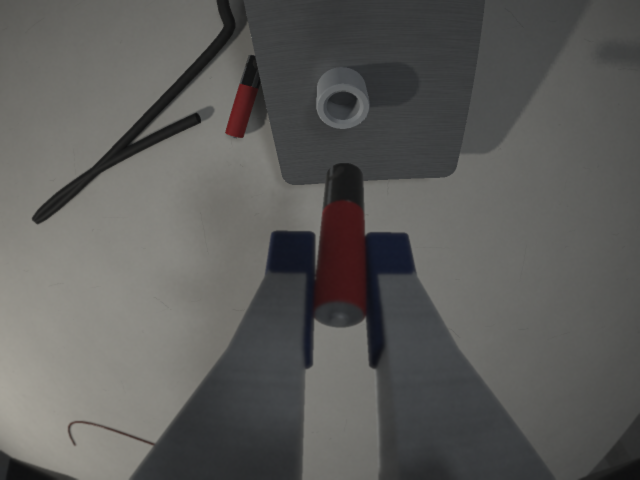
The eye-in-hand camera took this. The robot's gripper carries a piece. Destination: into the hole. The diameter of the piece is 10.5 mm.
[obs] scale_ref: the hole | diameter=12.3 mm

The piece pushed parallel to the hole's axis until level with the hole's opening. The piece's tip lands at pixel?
(339, 107)
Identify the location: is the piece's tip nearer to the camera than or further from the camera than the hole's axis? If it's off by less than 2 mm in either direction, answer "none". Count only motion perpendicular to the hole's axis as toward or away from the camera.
none
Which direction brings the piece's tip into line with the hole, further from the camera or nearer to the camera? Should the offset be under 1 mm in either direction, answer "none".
none
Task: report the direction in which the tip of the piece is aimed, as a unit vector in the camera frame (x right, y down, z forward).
[0.07, -0.73, 0.68]
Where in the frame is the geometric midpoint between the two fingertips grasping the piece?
(339, 247)
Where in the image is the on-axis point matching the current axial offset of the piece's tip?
(350, 178)
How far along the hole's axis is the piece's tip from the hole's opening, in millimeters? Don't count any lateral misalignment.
39.0 mm
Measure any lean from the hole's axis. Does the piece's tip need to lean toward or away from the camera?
It needs to lean toward the camera.
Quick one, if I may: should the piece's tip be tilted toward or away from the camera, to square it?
Toward
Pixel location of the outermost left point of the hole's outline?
(326, 109)
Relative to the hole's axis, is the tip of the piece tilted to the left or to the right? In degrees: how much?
3.5° right
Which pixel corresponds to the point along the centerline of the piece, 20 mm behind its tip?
(342, 227)
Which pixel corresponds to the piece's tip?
(344, 177)
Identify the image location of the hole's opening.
(343, 107)
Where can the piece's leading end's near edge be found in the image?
(343, 162)
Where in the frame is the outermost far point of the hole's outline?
(344, 121)
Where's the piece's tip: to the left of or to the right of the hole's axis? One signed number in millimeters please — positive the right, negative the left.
-1.5
